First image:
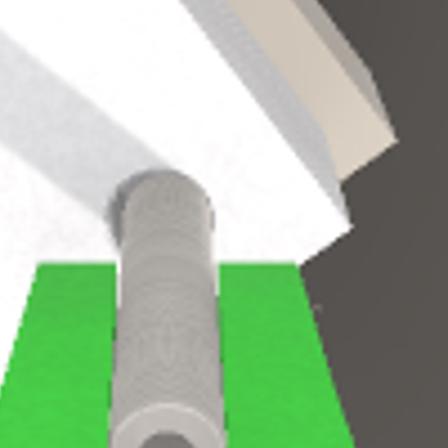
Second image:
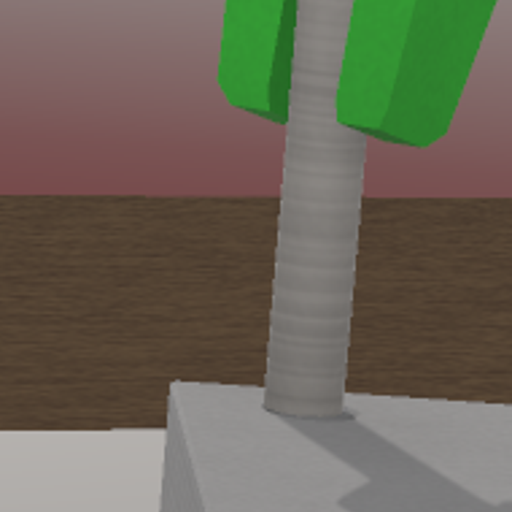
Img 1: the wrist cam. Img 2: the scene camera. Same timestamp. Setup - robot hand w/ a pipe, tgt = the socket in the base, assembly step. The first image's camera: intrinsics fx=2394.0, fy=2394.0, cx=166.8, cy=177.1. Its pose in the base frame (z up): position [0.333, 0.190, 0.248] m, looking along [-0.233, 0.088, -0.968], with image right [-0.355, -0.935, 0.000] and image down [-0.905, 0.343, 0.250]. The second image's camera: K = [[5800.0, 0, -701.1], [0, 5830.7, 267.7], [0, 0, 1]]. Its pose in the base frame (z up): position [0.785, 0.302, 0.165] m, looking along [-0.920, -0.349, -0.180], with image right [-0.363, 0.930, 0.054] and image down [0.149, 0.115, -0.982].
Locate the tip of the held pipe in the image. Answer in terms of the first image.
[167, 217]
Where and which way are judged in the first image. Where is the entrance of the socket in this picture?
[159, 221]
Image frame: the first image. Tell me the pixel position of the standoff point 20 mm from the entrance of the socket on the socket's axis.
[158, 297]
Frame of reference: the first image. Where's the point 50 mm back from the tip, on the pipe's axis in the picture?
[167, 443]
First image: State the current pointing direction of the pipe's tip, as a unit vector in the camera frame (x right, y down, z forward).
[0.00, -0.25, 0.97]
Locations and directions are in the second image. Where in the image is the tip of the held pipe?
[302, 408]
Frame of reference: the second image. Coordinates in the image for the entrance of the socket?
[311, 410]
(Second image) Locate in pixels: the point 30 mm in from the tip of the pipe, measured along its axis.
[332, 69]
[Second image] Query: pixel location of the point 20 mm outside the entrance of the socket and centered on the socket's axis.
[330, 185]
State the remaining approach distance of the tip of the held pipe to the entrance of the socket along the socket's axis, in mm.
0.1 mm
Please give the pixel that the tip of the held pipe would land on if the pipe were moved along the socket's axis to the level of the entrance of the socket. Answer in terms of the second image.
[302, 409]
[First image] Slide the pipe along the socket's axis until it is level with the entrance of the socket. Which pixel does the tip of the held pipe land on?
[167, 216]
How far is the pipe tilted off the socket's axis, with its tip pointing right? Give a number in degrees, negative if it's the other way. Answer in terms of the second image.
0
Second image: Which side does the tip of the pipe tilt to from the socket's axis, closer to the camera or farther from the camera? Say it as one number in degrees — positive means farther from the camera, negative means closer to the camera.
0
